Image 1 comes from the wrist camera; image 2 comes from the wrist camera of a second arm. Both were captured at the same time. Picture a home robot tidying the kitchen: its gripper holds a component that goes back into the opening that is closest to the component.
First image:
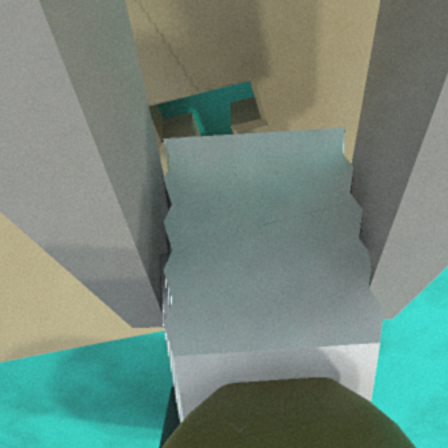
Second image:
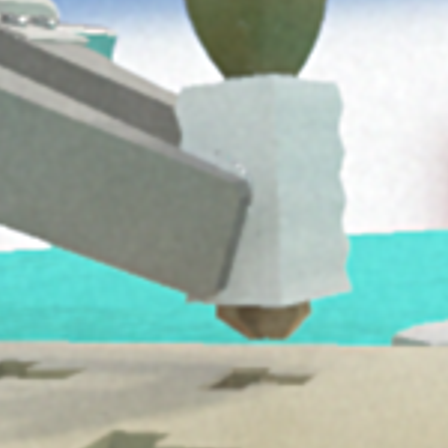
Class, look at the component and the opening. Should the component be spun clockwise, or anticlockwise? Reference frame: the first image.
anticlockwise
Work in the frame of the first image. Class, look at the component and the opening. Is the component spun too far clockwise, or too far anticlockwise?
clockwise
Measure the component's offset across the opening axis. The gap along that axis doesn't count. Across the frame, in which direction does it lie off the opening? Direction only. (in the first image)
right
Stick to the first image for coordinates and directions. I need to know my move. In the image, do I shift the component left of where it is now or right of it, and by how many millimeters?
Left of it, 5.0 mm
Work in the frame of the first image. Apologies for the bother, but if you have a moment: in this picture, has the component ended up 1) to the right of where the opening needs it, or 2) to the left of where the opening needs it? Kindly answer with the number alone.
1
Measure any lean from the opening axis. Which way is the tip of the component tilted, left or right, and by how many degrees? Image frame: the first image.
Left, 2.2 degrees
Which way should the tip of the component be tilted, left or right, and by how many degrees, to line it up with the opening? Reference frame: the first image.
Right, 2.2 degrees
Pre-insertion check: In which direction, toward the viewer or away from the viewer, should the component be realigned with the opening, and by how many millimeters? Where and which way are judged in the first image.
Away from the viewer, 1.1 mm
